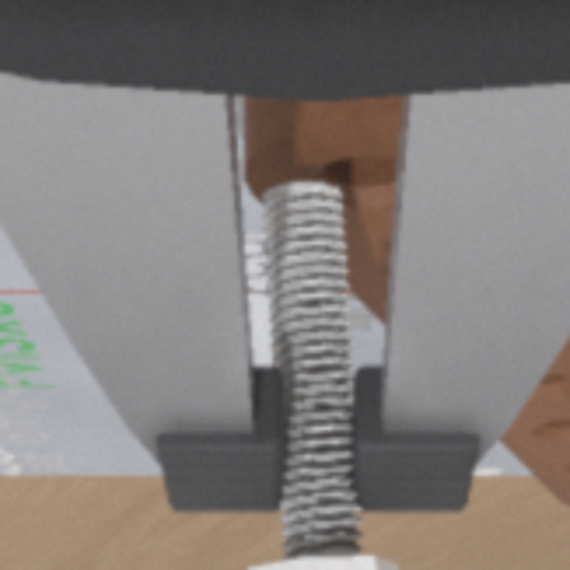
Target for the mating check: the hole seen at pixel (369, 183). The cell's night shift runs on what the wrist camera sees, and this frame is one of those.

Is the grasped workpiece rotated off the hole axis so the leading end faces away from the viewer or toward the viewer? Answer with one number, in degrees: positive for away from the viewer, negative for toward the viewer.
-3.2
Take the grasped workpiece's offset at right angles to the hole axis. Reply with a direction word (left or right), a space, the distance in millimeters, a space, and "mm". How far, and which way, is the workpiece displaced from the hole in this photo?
left 6.6 mm
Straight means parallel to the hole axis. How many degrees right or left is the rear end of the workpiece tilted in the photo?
3.2° right.
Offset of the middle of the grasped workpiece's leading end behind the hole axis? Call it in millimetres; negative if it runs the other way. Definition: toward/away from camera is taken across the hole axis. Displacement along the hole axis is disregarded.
-4.9
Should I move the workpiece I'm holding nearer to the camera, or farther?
I should move it farther.
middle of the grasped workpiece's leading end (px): (302, 195)
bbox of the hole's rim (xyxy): [322, 163, 415, 201]
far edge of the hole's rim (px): (368, 201)
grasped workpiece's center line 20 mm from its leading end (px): (314, 397)
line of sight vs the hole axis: 66.6 degrees
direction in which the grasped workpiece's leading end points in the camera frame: [-0.06, -0.99, 0.11]
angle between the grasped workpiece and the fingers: 104.0 degrees
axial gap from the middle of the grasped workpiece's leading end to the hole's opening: 3.3 mm
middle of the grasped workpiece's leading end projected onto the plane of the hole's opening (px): (302, 162)
